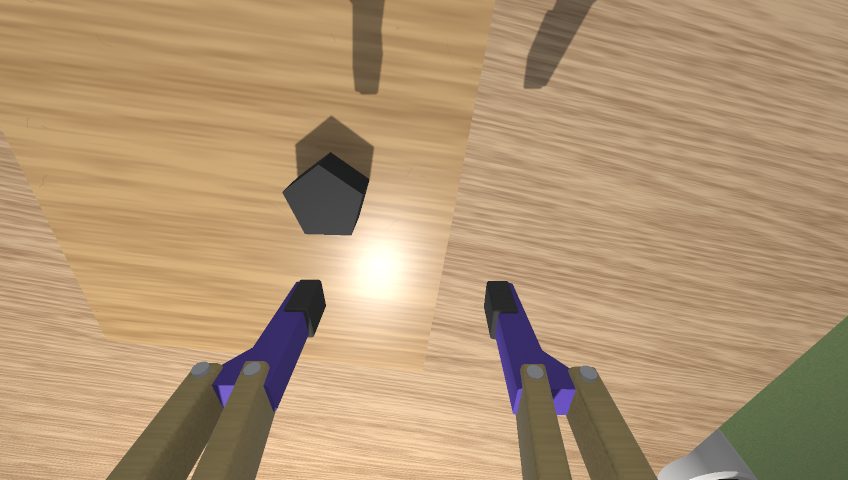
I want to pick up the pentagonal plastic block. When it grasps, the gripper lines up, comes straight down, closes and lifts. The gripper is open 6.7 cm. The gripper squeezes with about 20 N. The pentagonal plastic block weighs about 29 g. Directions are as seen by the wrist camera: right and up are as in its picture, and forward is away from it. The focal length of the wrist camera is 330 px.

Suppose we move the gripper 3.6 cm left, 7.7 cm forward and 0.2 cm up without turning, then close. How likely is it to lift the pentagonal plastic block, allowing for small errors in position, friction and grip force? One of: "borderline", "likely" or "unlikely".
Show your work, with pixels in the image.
Open fingertips: (305, 271) and (408, 272)
Their height above the table: 1.9 cm
Way in: clear.
Between the pads: nothing. They close 2.4 cm to the side of it.
Answer: unlikely

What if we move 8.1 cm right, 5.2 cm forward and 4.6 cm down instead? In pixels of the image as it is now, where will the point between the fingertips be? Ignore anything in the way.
(550, 358)

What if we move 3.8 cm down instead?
(404, 385)

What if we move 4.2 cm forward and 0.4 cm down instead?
(409, 289)

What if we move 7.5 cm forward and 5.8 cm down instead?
(411, 364)

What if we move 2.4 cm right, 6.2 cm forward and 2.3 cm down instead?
(449, 314)

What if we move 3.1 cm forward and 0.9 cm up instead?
(407, 266)

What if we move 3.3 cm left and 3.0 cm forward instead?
(342, 284)
